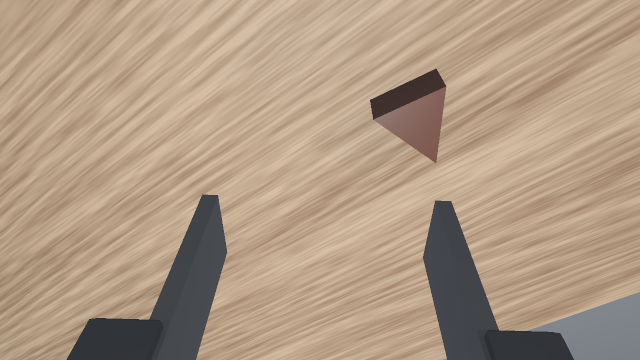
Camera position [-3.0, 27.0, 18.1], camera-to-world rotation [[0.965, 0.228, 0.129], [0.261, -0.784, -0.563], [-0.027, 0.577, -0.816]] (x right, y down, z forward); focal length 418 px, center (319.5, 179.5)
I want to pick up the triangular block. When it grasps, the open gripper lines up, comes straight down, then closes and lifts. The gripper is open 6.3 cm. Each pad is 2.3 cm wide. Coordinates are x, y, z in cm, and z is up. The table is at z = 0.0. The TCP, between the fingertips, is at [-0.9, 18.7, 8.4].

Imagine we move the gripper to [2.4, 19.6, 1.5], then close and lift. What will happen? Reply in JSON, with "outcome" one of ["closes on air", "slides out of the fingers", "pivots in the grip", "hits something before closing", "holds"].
{"outcome": "holds"}

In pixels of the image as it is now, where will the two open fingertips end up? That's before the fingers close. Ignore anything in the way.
[334, 120] and [478, 123]

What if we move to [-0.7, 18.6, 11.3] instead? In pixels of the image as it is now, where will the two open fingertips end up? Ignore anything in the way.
[205, 303] and [455, 310]

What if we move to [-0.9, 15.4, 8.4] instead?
[209, 289] and [388, 294]
